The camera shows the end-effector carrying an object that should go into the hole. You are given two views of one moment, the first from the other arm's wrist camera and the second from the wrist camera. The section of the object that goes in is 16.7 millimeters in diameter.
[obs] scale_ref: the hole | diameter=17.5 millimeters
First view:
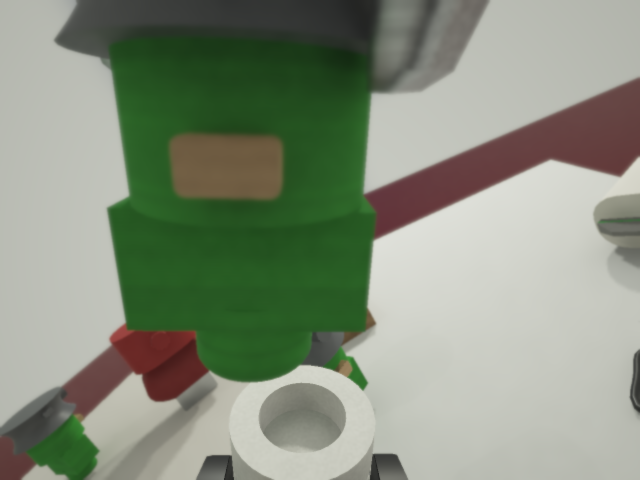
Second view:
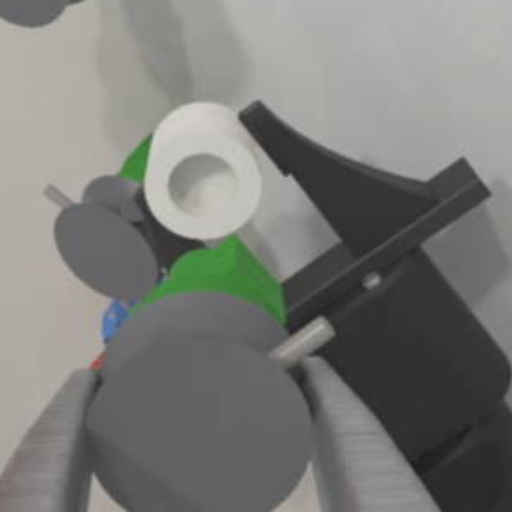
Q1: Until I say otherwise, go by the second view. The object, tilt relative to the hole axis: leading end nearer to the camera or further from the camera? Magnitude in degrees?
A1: 2° further
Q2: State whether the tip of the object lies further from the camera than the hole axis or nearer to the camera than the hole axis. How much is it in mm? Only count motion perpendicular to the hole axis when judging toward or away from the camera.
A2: 12.3 mm further
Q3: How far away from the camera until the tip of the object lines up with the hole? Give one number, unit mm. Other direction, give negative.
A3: -12.3
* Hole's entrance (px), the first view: (302,414)
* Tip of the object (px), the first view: (255,346)
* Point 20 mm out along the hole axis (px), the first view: (303,330)
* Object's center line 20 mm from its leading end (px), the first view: (252,217)
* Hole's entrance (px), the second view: (203,186)
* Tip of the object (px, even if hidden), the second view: (205,281)
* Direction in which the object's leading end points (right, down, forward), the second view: [-0.01, -0.26, 0.97]
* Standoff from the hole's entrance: 24.3 mm
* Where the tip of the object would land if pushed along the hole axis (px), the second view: (206,231)
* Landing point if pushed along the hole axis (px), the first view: (261,460)
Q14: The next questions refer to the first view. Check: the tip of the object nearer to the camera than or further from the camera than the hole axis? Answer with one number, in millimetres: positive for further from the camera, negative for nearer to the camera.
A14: -9.6
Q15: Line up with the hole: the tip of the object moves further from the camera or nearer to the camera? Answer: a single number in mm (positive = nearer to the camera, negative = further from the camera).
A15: -9.6
